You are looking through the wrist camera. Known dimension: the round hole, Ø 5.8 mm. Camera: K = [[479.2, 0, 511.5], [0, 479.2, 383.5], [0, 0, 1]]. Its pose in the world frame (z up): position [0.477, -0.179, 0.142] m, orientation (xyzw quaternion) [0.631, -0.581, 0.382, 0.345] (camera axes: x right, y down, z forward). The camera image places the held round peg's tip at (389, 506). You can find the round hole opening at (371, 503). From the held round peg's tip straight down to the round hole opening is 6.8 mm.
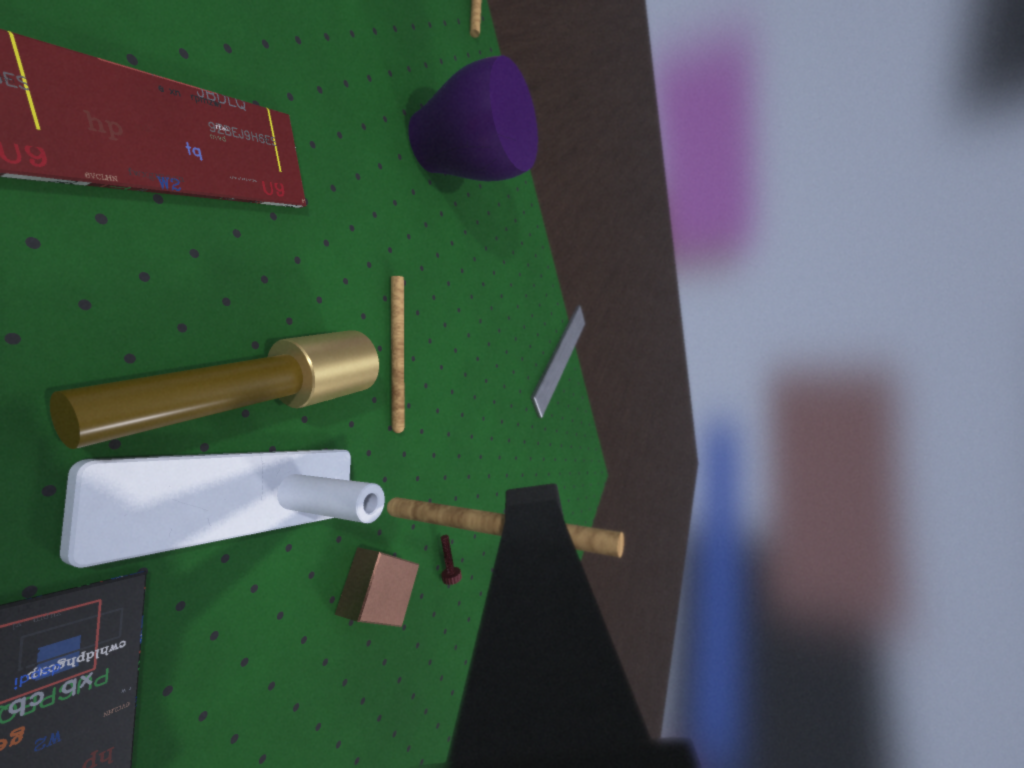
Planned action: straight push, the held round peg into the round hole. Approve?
Yes. It's lined up and straight, so guide it straight in.
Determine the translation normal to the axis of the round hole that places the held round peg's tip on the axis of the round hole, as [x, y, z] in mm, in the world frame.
[0.0, 0.0, 0.0]
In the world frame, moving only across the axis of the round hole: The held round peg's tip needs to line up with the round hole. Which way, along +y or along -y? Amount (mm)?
0.0 mm
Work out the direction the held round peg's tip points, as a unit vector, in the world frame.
[0.02, 0.01, -1.00]
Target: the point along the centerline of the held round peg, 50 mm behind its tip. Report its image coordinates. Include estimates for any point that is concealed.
(552, 533)
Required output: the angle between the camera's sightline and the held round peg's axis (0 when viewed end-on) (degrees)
49.6°
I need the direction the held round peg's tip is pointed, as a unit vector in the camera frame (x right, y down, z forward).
[-0.89, -0.01, 0.46]
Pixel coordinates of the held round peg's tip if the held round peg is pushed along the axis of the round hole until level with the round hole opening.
(371, 503)
